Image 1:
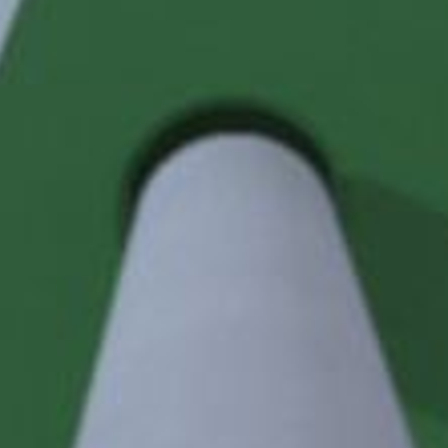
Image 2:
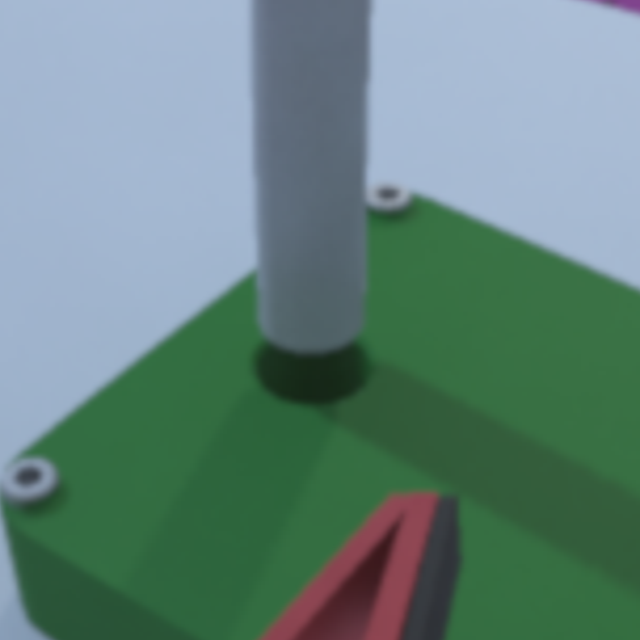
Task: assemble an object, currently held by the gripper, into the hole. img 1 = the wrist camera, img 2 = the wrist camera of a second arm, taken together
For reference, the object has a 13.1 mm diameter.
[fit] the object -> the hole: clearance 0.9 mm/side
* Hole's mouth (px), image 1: [233, 215]
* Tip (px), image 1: [235, 234]
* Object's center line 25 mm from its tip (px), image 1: [236, 286]
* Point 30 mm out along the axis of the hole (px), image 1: [241, 272]
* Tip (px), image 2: [312, 318]
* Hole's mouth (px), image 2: [313, 363]
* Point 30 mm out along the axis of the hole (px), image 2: [314, 163]
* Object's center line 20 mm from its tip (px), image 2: [310, 182]
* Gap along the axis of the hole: 7.6 mm
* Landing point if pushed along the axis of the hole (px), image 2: [312, 365]
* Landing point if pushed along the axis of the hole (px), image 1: [233, 221]
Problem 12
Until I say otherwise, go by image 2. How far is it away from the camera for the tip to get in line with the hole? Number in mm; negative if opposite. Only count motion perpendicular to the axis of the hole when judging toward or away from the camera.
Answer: 0.4
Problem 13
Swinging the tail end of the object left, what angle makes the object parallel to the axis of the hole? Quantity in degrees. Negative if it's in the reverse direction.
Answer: -0.7
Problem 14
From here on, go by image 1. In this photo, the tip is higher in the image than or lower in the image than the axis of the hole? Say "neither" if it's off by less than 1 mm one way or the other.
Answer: neither
